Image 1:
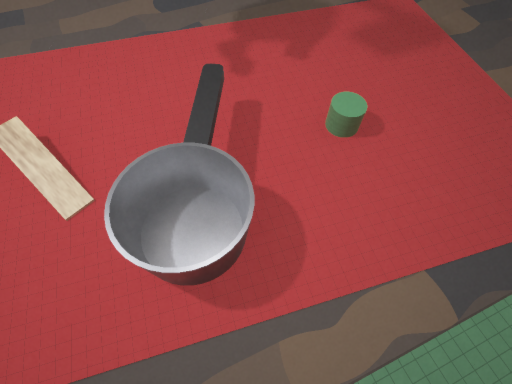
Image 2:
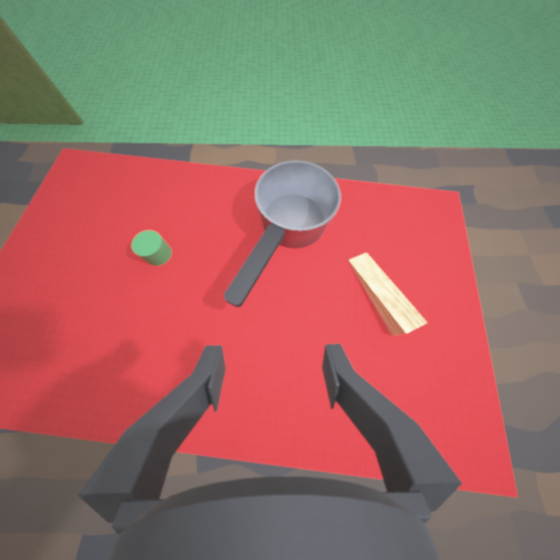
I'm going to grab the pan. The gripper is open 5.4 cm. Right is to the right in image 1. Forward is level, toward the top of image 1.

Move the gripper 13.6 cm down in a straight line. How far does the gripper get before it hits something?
All the way
